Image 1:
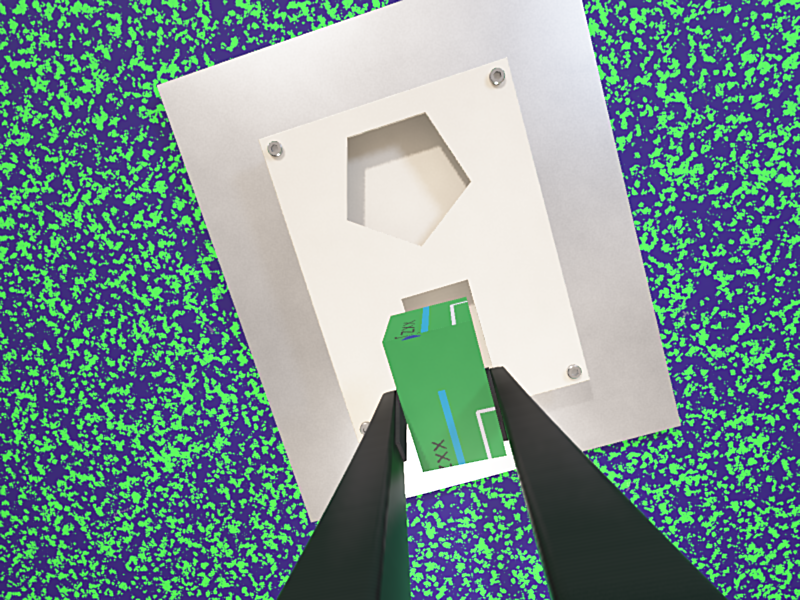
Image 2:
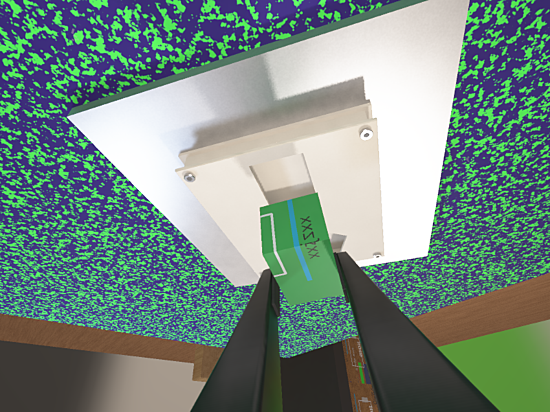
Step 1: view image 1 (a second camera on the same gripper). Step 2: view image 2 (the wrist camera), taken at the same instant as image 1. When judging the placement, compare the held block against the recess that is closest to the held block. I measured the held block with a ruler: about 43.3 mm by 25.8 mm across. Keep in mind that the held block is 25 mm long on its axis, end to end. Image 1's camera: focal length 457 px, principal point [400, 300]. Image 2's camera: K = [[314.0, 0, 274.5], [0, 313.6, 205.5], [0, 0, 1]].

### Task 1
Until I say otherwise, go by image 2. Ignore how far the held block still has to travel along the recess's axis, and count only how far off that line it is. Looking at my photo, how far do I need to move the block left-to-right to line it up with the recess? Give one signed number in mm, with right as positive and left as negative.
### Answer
-4.0 mm

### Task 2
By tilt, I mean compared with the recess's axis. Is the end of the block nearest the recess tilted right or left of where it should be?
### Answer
left

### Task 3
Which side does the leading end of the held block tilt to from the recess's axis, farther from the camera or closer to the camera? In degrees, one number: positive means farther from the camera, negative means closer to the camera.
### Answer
6.8
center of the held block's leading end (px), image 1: [444, 365]
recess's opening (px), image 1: [449, 342]
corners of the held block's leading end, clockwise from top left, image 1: [390, 315], [466, 296], [496, 413], [424, 428]
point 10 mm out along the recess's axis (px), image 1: [451, 348]
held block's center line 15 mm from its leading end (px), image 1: [445, 384]
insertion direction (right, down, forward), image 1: [0.03, -0.14, 0.99]
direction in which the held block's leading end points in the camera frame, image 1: [0.08, -0.26, 0.96]
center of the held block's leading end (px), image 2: [299, 230]
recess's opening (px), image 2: [287, 188]
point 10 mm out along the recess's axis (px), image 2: [288, 203]
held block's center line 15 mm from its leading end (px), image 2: [303, 256]
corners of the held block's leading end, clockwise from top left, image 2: [259, 207], [317, 192], [332, 250], [284, 261]
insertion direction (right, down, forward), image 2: [-0.03, -0.78, 0.62]
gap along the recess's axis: 28.0 mm
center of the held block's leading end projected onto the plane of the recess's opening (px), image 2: [294, 186]
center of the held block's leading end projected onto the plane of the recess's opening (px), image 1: [440, 345]
